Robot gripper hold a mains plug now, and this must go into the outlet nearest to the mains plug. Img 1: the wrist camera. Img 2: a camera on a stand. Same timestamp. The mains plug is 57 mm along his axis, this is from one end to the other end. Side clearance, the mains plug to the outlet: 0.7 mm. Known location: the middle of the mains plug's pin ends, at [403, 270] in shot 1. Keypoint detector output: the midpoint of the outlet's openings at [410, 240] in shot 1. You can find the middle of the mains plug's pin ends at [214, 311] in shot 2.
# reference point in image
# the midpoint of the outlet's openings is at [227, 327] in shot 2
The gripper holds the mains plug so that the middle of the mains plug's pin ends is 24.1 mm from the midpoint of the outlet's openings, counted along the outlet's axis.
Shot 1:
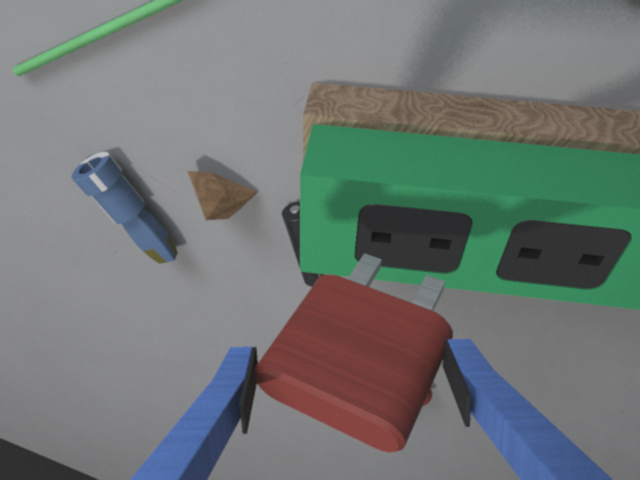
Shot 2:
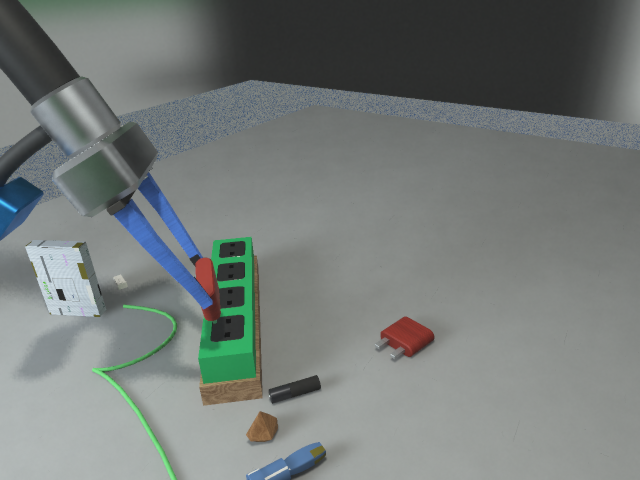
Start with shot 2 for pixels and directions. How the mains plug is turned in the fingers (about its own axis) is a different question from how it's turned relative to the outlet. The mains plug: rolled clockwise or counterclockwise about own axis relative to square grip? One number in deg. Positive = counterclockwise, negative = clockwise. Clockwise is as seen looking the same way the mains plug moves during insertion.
0
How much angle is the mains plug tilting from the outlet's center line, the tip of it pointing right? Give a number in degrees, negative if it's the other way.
3
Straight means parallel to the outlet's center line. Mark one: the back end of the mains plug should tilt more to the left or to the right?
right
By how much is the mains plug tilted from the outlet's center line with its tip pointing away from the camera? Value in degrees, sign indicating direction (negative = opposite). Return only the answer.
21
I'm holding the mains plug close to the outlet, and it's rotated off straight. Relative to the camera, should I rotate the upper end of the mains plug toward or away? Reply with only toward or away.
away
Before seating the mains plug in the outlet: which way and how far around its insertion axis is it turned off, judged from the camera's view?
counterclockwise 4°
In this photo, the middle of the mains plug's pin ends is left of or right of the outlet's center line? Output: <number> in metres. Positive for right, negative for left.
-0.0102
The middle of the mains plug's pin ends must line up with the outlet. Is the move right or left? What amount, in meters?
Right, 0.0102 m
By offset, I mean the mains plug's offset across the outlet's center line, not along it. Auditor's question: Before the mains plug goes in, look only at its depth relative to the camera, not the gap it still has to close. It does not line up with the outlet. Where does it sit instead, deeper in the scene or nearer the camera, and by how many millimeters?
Nearer the camera, 2.0 mm
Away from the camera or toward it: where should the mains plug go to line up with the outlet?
Away from it
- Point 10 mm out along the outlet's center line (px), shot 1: [410, 260]
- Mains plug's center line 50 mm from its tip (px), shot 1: [334, 390]
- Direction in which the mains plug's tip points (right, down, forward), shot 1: [0.47, -0.63, 0.62]
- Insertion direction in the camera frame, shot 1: [0.13, -0.71, 0.69]
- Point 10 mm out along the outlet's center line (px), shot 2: [226, 319]
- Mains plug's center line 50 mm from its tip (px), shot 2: [205, 280]
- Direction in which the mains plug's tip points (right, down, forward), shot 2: [0.00, 0.66, 0.76]
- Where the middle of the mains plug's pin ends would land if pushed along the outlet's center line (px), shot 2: [217, 331]
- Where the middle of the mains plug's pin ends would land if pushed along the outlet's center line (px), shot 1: [405, 220]
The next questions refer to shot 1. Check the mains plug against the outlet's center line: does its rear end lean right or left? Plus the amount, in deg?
Left, 21 degrees
